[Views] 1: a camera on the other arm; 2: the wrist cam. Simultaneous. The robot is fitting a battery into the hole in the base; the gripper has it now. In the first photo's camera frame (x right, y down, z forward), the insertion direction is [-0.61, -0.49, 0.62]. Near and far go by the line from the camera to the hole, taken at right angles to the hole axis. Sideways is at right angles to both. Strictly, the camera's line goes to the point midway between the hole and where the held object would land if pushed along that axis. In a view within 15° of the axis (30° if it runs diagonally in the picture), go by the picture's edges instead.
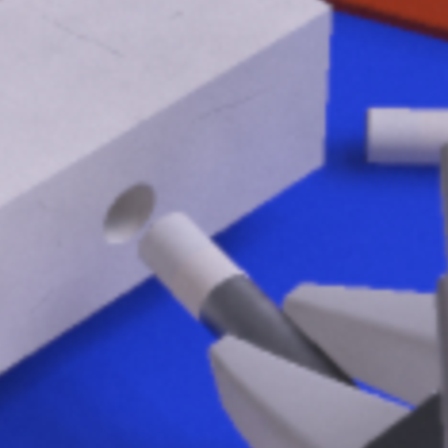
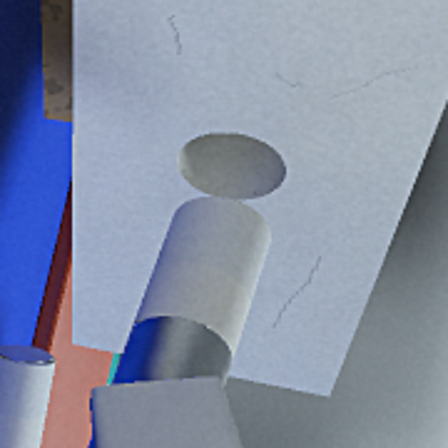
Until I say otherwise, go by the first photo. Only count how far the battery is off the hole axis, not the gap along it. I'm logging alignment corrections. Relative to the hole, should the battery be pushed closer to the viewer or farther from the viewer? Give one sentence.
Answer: It should be pushed farther from the viewer.

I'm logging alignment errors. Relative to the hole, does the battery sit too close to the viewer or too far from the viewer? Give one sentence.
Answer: It sits too close to the viewer.

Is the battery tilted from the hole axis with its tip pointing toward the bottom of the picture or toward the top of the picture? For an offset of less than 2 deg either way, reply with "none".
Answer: up
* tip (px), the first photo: (161, 237)
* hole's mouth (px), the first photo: (129, 213)
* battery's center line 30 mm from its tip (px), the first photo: (277, 353)
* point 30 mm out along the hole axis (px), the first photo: (254, 310)
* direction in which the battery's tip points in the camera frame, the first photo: [-0.55, -0.58, 0.61]
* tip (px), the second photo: (221, 227)
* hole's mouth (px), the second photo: (230, 167)
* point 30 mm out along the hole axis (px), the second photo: (172, 399)
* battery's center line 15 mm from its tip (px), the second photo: (184, 335)
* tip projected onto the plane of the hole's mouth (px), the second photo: (236, 167)
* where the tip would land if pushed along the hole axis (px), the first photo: (128, 211)
